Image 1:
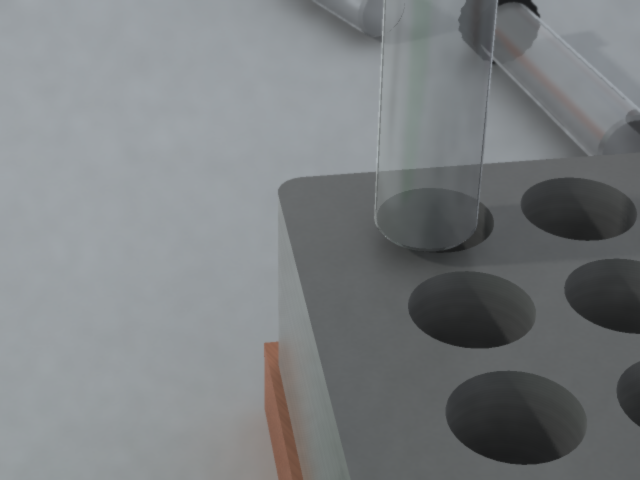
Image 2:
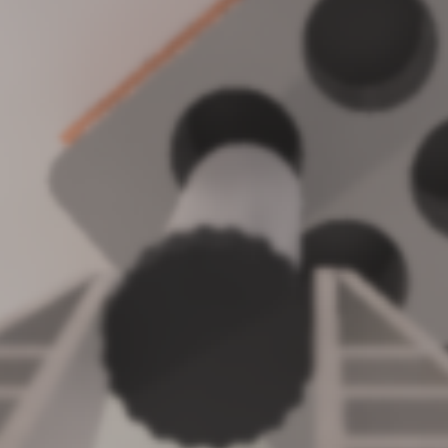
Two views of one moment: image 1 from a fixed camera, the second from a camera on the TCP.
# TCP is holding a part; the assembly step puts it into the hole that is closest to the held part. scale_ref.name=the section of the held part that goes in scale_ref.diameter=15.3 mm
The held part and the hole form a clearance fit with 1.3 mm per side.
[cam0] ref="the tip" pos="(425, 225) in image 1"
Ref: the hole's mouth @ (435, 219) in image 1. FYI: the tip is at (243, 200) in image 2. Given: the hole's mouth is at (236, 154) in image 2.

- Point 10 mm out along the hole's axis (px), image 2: (232, 166)
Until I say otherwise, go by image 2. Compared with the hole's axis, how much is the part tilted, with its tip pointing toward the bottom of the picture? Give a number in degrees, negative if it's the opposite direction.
0
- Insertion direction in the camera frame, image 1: [-0.01, 0.82, 0.56]
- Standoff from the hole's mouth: 2.6 mm
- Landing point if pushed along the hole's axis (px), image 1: (424, 239)
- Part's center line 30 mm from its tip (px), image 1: (437, 43)
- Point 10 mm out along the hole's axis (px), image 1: (439, 163)
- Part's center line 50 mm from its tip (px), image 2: (221, 293)
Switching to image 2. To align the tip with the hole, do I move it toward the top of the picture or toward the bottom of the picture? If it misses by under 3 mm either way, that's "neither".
Up
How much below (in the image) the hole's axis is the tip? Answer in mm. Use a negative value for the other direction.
5.8
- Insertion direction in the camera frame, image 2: [0.00, -0.26, 0.97]
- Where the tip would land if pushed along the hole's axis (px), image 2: (244, 197)
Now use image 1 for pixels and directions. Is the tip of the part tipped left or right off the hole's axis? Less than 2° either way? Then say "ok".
ok
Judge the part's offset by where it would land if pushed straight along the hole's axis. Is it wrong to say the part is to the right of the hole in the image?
Yes
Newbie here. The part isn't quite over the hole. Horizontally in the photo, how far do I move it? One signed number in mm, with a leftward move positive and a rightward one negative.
-1.4 mm
